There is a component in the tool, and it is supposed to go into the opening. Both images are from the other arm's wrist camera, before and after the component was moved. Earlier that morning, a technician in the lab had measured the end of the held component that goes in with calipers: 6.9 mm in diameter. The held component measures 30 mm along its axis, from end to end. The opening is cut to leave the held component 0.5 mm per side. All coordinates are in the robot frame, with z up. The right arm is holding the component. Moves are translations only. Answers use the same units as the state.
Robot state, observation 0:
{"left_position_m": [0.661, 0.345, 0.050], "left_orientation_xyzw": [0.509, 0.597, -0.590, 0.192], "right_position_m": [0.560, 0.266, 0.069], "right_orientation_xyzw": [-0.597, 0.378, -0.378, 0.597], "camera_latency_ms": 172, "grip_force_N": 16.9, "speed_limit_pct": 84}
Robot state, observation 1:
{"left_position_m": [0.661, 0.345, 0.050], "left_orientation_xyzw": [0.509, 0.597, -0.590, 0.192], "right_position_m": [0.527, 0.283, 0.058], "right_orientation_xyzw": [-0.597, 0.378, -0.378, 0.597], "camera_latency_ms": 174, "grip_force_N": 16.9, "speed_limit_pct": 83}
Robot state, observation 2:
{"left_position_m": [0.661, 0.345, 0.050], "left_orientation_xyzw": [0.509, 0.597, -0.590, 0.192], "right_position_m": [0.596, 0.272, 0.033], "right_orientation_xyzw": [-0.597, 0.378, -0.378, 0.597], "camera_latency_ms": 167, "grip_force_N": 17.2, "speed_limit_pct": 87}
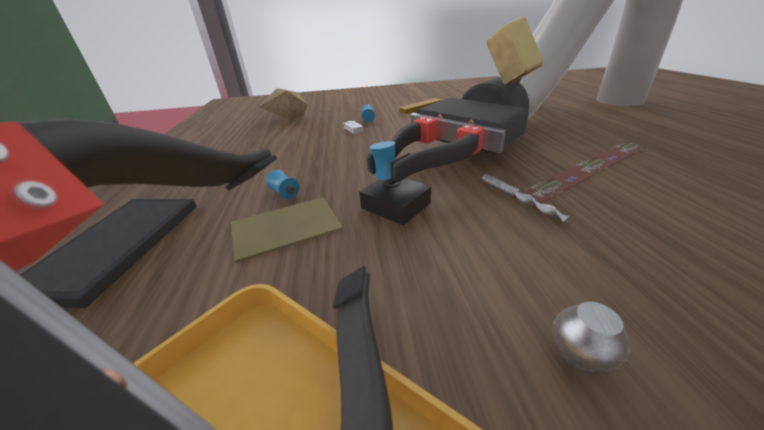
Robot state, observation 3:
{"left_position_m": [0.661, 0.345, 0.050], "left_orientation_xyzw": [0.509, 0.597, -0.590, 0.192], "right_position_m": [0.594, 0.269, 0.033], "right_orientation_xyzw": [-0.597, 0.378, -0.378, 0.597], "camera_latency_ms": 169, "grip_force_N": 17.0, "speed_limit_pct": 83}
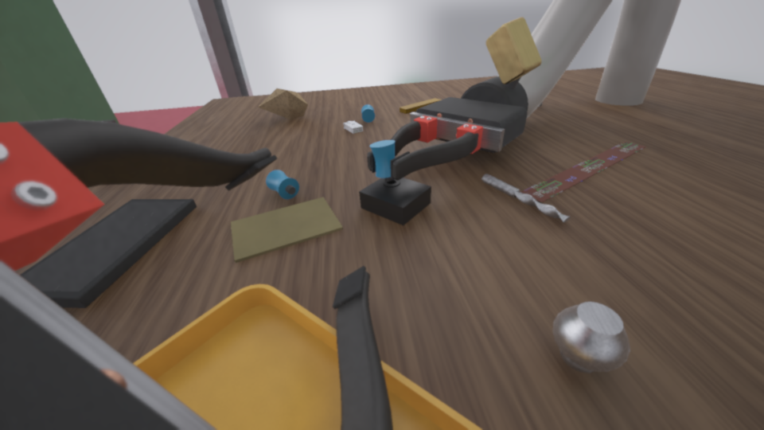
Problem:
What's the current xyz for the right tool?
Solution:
[0.594, 0.269, 0.033]

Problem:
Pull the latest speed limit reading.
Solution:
83%

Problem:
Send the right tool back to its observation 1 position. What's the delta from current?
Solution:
[-0.067, 0.014, 0.025]

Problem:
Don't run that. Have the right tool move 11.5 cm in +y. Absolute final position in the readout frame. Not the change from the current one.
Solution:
[0.594, 0.384, 0.033]
